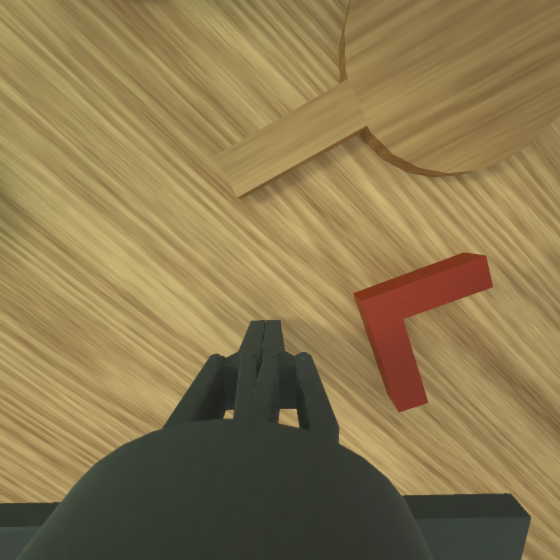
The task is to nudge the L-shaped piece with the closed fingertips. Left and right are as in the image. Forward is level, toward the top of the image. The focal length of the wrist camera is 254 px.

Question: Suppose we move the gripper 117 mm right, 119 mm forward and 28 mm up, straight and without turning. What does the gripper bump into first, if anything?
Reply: Nothing

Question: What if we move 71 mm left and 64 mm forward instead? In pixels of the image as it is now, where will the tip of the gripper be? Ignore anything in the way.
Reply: (148, 238)

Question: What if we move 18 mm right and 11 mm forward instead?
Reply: (293, 319)
